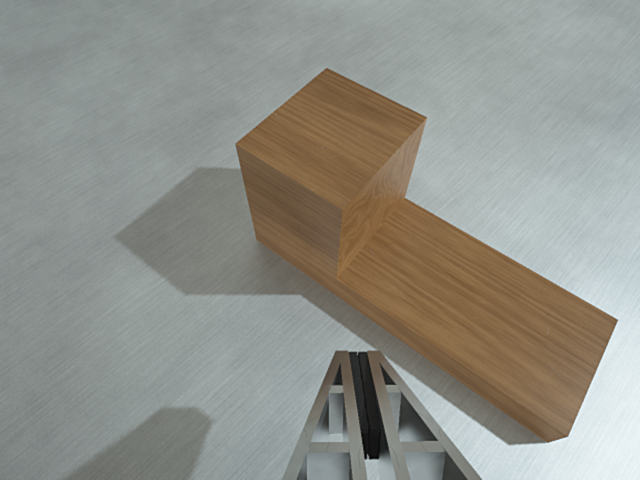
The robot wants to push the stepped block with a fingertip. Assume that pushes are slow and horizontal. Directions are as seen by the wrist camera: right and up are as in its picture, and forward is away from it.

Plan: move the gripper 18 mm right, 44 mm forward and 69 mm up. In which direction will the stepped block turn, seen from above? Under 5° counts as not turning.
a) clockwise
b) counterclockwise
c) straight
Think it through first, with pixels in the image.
The push goes from [357, 363] to [397, 126].
In the image, it goes mostly up.
The center of mass is at [377, 226]. Projected to the push's height, it's at [388, 172].
The push's line passes through the center of mass.
Pushing up, through the center of mass, slides it with almost no turn.
Answer: c
